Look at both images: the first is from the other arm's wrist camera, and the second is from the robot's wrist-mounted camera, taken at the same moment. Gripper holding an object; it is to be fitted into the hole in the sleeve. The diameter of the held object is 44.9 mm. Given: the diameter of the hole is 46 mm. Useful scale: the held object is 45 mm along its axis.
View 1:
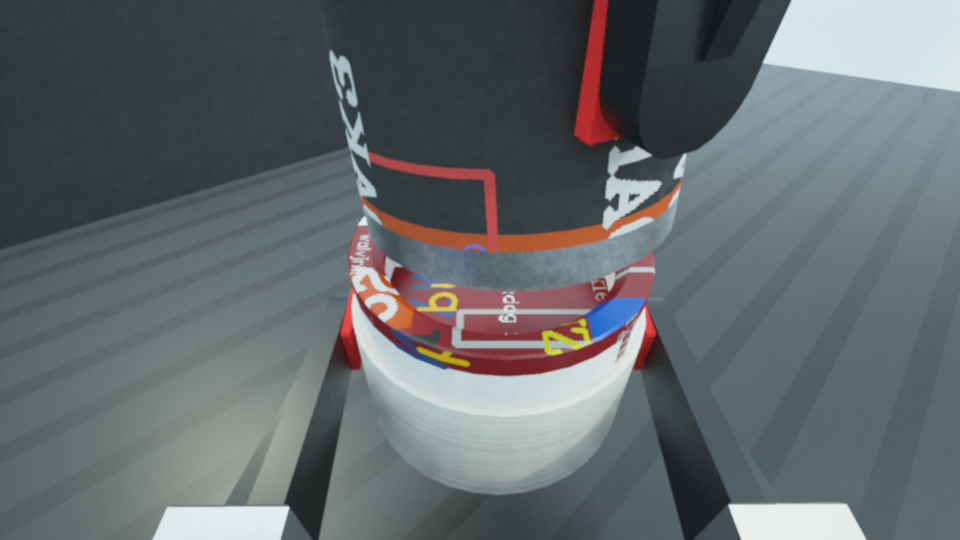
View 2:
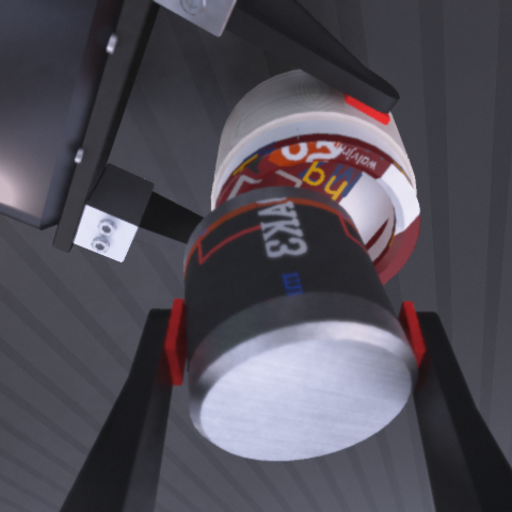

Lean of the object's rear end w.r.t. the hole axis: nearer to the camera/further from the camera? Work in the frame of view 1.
Further
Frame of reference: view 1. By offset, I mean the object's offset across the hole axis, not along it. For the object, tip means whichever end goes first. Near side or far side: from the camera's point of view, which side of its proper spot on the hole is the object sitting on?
Near side
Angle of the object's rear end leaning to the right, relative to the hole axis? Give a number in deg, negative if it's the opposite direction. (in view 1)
-5
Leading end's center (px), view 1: [516, 214]
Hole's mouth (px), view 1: [500, 239]
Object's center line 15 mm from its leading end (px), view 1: [514, 115]
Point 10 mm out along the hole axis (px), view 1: [502, 195]
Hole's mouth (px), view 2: [315, 237]
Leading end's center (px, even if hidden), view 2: [272, 257]
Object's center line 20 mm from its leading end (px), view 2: [285, 314]
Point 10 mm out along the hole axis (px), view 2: [317, 260]
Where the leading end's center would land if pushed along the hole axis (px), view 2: [272, 223]
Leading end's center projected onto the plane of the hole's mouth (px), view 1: [511, 284]
